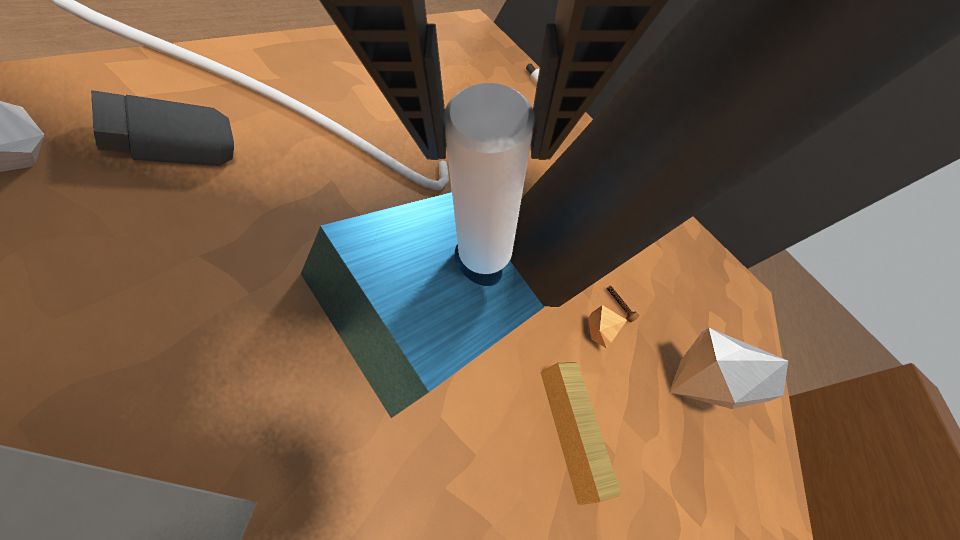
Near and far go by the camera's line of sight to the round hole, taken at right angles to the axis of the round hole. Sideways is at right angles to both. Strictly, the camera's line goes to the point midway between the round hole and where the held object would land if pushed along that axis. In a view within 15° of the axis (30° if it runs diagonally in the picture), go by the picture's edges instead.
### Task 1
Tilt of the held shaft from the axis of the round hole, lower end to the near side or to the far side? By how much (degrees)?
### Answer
29° to the far side
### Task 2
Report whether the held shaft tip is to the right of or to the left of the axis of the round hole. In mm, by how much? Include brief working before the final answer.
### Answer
Lower end at [485, 250], round hole at [479, 261]
Gap along the axis ≈ 8.8 mm
Pushed straight in, it lands at [476, 260]
Its miss has a component of 3.1 px left
Scale that way ≈ 1.93 px/mm
Offset = 3.1 / 1.93 = 1.6 mm
So: 1.6 mm left
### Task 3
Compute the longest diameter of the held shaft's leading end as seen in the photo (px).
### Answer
45
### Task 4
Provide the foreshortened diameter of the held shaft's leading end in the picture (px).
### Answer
40
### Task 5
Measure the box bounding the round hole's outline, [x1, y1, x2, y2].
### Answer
[454, 238, 502, 286]
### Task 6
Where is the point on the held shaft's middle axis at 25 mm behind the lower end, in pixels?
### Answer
[486, 226]
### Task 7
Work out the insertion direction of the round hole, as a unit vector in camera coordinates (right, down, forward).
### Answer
[-0.52, 0.51, 0.69]
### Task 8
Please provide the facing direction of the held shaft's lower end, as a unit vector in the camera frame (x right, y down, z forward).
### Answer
[0.00, 0.40, 0.92]
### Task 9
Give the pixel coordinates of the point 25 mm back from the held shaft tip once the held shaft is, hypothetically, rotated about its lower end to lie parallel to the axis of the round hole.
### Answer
[514, 221]
